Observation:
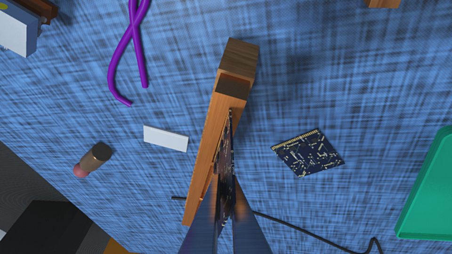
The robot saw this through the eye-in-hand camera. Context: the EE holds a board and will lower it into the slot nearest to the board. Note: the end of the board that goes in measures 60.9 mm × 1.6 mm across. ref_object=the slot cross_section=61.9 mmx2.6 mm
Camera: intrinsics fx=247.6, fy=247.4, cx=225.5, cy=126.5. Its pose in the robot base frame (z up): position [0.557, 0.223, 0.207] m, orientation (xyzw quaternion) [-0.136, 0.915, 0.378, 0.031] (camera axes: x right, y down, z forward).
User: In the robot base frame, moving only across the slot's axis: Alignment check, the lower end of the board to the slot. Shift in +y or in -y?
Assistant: +y

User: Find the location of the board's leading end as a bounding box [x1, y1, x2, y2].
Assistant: [213, 108, 230, 159]

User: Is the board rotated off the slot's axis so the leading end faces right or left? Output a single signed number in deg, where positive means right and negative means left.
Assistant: -10.7

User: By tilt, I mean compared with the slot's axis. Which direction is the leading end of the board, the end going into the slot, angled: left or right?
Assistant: left

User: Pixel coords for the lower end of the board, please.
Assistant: (221, 136)

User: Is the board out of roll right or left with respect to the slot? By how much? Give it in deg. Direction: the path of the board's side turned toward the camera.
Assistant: left, 1.2°

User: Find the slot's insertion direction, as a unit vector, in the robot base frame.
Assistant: [0.00, 0.00, -1.00]

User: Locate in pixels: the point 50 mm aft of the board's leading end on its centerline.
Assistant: (222, 196)

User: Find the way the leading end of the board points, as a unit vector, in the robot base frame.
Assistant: [0.19, -0.01, -0.98]

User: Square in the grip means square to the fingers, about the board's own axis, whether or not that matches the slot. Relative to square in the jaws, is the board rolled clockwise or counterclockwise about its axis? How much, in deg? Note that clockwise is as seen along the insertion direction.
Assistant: clockwise, 13.1°

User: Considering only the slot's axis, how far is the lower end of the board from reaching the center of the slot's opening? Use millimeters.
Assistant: 0.5 mm

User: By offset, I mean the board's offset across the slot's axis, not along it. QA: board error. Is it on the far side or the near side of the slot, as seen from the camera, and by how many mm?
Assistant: Near side, 4.8 mm

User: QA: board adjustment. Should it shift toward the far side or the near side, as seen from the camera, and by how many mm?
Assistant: Far side, 4.8 mm

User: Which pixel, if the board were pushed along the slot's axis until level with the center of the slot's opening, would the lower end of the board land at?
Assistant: (221, 136)

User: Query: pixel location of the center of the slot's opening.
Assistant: (220, 140)

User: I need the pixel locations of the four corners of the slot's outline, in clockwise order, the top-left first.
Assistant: (228, 111), (231, 112), (214, 163), (211, 162)

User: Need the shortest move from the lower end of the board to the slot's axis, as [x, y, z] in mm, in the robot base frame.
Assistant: [-0.3, 4.8, 0.0]

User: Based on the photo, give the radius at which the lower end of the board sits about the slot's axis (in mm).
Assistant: 4.8 mm
